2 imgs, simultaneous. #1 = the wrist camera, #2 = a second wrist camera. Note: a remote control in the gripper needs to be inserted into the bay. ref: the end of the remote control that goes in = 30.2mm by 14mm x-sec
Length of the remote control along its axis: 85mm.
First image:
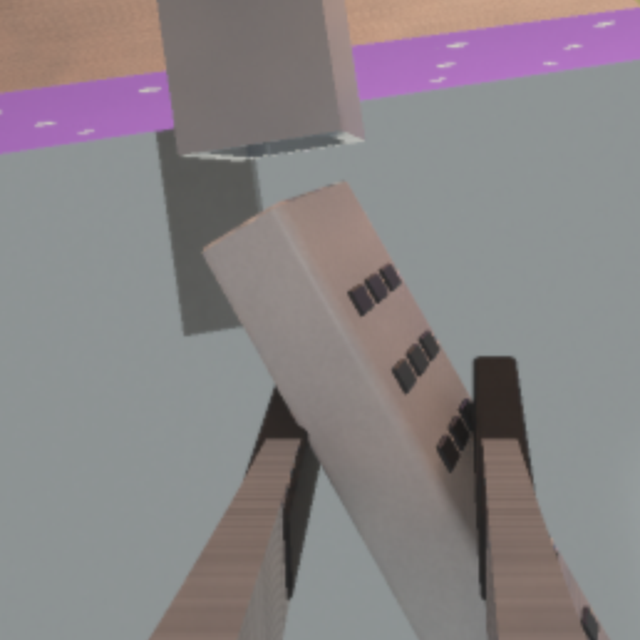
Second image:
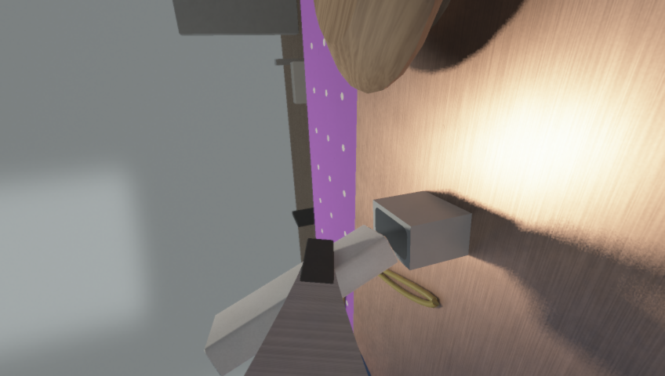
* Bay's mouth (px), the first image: (284, 147)
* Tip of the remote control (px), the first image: (279, 211)
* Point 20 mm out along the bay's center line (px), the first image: (302, 273)
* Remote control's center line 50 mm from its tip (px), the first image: (448, 509)
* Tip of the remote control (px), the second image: (379, 241)
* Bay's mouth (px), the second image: (389, 231)
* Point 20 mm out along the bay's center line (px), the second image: (353, 239)
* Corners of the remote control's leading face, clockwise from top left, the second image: (364, 224), (386, 236), (399, 261), (375, 245)
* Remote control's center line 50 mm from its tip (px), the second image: (289, 298)
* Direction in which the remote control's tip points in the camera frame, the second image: [0.85, -0.49, 0.16]
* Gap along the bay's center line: 9.8 mm
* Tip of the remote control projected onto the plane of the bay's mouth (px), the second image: (397, 237)
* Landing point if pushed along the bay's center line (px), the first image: (269, 146)
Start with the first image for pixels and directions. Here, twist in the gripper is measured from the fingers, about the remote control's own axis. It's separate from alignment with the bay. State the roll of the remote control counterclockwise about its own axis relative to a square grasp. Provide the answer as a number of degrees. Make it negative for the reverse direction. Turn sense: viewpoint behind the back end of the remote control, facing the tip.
14
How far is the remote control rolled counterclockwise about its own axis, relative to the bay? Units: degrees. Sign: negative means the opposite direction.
14
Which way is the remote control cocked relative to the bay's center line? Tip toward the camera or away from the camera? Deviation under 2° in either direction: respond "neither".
Away
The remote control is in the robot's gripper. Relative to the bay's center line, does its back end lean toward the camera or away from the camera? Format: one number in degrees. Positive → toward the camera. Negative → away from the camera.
5
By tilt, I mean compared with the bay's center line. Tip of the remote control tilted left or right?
Left
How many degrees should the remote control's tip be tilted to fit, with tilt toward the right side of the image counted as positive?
21°
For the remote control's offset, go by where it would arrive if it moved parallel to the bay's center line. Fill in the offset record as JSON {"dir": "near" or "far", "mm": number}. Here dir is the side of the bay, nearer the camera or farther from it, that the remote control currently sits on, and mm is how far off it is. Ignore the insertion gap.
{"dir": "near", "mm": 8.1}
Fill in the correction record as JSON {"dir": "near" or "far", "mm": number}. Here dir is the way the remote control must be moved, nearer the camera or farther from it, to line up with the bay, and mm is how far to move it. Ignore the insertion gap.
{"dir": "far", "mm": 8.1}
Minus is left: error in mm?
-2.1 mm
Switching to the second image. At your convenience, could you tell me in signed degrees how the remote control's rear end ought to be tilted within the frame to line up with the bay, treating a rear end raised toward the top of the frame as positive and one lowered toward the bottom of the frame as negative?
+19°
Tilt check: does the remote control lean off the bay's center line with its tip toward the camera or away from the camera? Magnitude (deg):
Toward, 10°
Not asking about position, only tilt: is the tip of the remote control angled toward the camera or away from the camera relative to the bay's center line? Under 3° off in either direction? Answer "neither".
Toward
